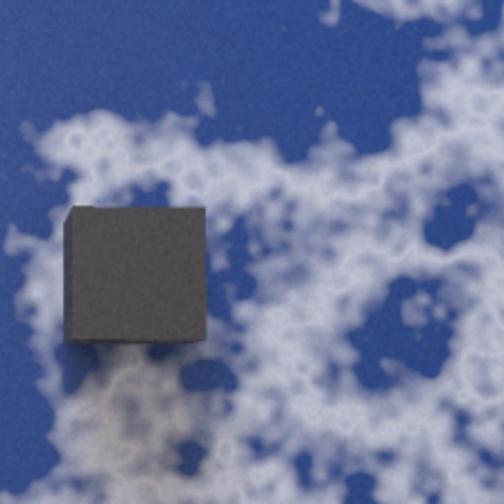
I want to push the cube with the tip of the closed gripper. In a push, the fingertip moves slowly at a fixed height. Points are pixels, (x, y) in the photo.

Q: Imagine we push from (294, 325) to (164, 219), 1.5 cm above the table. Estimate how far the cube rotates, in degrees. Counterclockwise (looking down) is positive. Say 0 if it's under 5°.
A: 40

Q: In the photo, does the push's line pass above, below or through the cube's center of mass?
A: Above it

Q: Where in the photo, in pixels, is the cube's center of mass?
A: (131, 278)
